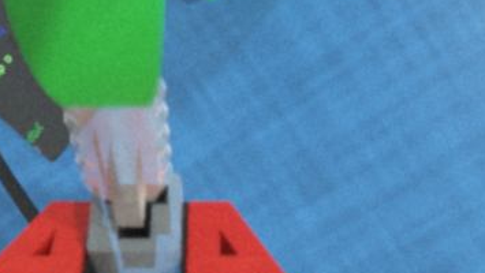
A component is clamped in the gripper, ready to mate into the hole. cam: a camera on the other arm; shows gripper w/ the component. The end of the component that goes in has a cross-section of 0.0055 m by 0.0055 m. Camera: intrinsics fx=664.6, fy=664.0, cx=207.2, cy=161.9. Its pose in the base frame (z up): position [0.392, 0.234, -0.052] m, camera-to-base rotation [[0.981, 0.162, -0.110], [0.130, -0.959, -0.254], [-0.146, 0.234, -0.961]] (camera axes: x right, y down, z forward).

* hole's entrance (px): (135, 211)
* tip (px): (133, 209)
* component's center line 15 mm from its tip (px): (115, 113)
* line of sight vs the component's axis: 31.0°
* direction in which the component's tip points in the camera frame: [0.00, 0.56, 0.83]
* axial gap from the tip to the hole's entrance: 0.8 mm
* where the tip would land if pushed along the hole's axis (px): (134, 213)
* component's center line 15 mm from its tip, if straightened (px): (116, 113)
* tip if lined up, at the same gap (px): (134, 207)

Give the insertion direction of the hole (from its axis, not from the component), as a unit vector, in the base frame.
[0.00, -0.75, -0.66]

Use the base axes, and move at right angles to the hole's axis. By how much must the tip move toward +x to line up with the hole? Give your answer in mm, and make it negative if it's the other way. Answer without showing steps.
0.1

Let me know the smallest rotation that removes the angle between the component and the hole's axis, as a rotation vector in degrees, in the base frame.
[0, 0, 0]

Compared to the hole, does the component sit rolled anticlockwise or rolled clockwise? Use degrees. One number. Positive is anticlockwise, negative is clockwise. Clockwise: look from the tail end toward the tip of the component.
0.0

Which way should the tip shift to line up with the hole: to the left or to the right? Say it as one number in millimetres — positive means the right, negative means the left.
0.2

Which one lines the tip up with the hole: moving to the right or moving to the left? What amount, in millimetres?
0.2 mm right
